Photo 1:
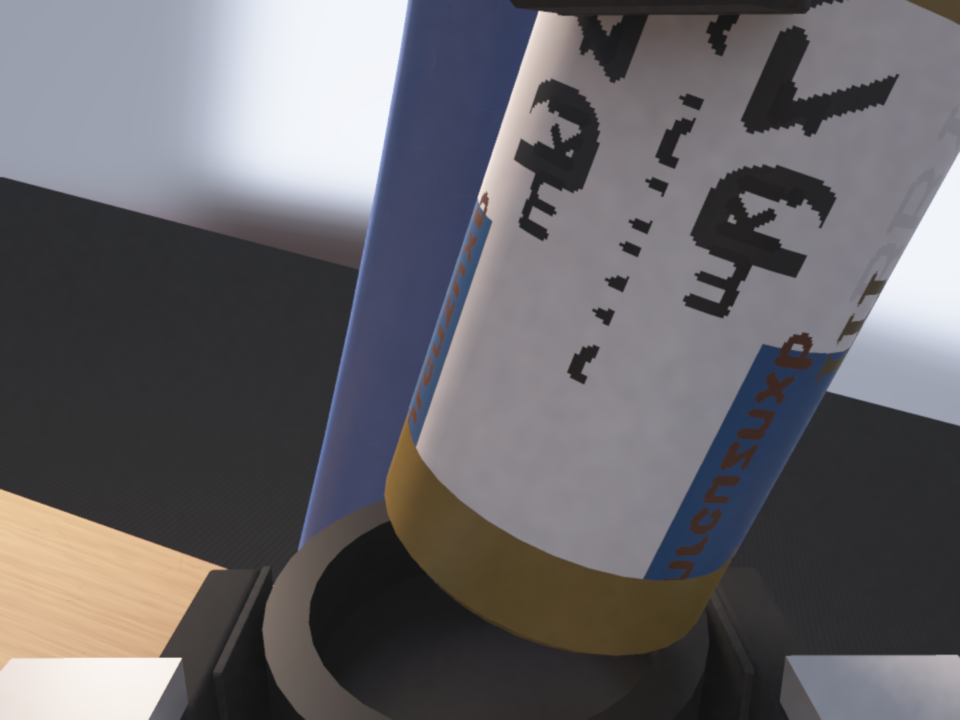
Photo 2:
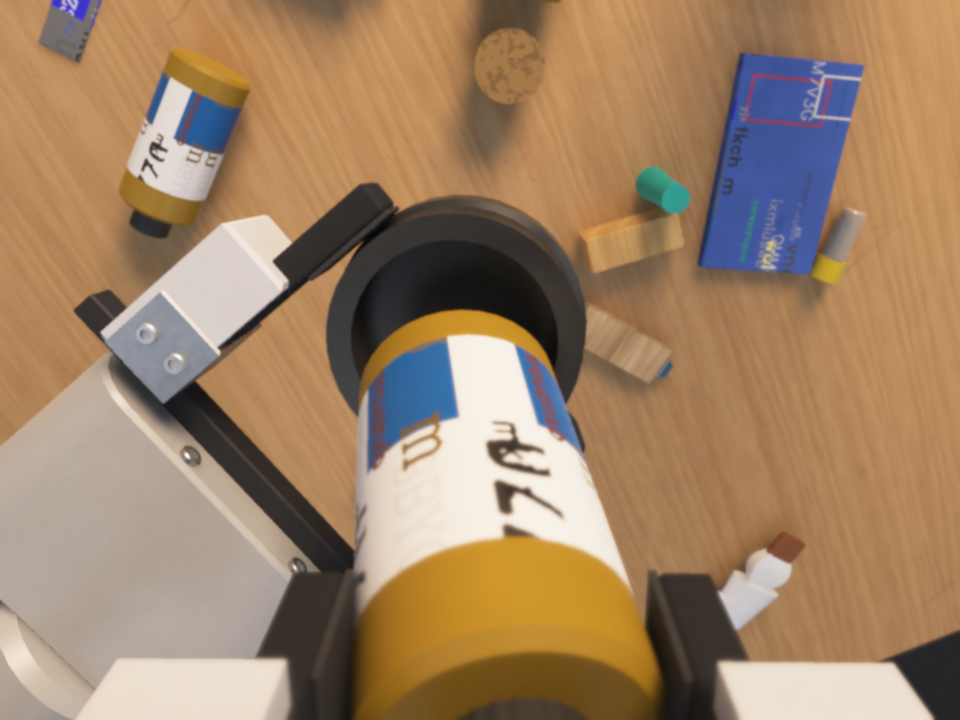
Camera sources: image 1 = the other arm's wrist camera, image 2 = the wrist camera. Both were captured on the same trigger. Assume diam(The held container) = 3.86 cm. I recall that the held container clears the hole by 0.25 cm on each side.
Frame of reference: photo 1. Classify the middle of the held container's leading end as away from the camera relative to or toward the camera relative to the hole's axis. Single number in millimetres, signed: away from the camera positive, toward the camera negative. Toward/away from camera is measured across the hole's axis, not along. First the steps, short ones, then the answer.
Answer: Photo 1: leading end at [539, 539], hole at [485, 597]
Photo 2: leading end at [457, 391], hole at [453, 344]
Let g be the gap along the axis, d the offset away from photo 1's camera, and s the offset to the right in photo 1
s ≈ 6.3 mm
In photo 1 it looks 6.6 mm out along the axis: 0.78 g + 0.62 d - 0.02 s = 6.6
In photo 2 it looks 8.7 mm out along the axis: 0.29 g - 0.78 d + 0.55 s = 8.7
Solving: g = 10.8 mm, d = -2.7 mm
=> -2.7

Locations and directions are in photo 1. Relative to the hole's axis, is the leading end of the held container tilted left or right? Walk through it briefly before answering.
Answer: Leading end at [539, 539]
50 mm back along its center line: [722, 119]
If it were straight, that would be at [562, 90]
The difference has a component of 161.3 px right
At about 10.8 px/mm, that's 161.3 / 10.8 = 14.9 mm
Its rear end leans asin(14.9 / 50) = 17° that way, so its leading end points left
=> left

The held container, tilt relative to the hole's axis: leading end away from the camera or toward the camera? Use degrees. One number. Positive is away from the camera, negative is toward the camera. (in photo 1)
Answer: +1
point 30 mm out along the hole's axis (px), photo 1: [490, 378]
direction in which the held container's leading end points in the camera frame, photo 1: [-0.31, 0.87, 0.38]
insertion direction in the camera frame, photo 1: [-0.01, 0.93, 0.38]
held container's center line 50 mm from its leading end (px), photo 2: [487, 580]
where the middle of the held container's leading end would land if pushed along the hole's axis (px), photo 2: [461, 374]
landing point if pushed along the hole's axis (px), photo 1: [536, 613]

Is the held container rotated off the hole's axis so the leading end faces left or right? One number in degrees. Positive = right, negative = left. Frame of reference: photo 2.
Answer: -13

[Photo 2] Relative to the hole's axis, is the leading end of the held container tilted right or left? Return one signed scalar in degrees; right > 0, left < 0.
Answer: -13

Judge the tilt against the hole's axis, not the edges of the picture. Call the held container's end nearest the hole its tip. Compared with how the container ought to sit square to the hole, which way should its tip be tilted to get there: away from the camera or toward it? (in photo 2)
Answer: Away from the camera

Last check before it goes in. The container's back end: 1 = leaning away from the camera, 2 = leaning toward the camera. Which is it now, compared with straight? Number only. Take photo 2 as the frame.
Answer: 1
